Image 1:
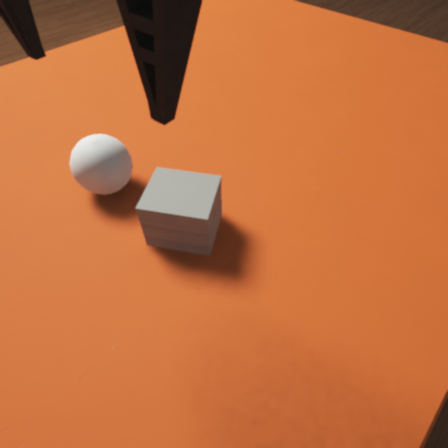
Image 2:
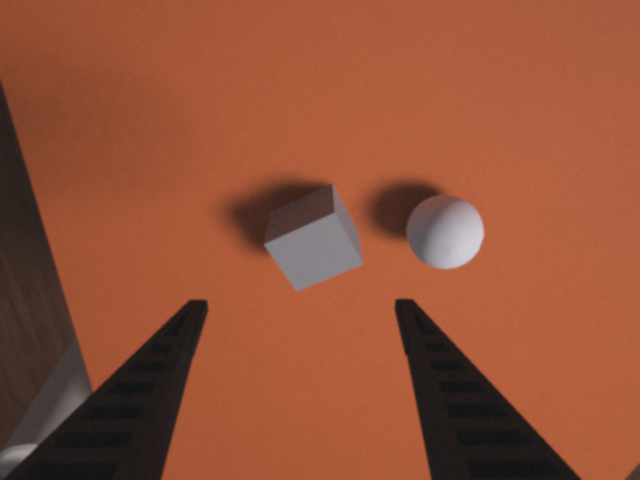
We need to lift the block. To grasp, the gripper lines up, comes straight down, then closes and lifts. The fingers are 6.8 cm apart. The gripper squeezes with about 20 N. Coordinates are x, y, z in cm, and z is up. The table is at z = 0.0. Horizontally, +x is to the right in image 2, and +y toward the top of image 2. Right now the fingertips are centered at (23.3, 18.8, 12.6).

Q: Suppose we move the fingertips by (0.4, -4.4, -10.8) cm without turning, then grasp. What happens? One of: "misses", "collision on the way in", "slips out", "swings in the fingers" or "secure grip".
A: secure grip

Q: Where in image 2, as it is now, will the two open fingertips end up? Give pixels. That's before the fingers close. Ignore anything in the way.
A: (260, 243) and (367, 243)

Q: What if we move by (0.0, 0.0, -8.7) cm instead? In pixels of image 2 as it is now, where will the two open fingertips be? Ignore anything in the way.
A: (242, 196) and (369, 196)

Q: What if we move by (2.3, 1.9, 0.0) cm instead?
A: (269, 261) and (468, 261)
